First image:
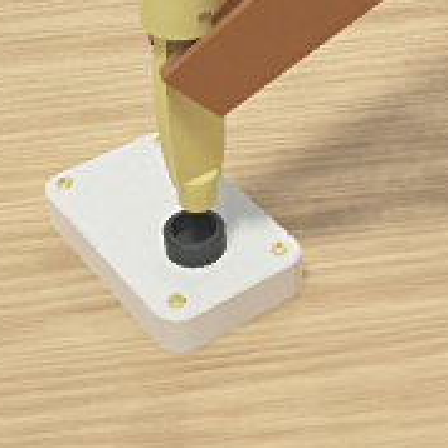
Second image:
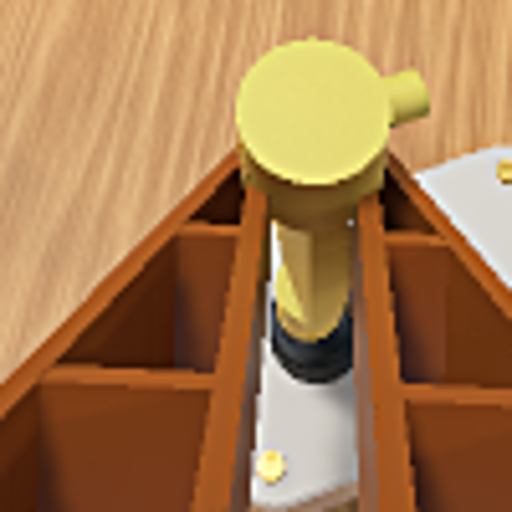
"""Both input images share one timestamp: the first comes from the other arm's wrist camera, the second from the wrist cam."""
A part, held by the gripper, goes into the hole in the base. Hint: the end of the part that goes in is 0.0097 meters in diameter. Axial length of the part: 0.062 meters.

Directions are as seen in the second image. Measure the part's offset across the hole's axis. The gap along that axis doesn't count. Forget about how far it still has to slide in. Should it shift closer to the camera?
No
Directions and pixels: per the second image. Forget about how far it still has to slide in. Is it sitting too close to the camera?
Yes
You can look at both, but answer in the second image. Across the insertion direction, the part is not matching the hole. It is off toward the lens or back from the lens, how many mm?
Toward the lens, 1 mm.
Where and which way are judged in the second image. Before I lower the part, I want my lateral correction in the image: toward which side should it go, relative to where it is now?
The right.
